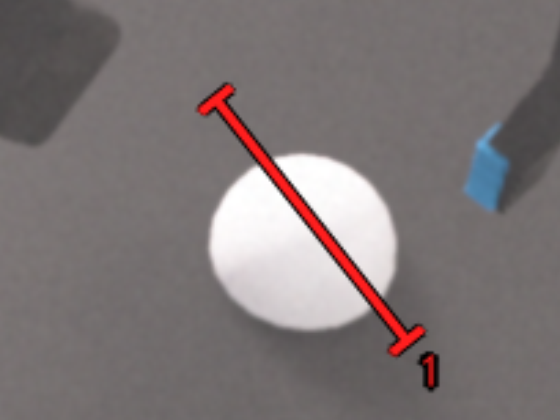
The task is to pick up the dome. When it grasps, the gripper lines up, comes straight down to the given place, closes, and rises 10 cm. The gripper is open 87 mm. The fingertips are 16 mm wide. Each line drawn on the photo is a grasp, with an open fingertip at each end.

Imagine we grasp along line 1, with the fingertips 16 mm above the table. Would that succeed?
No
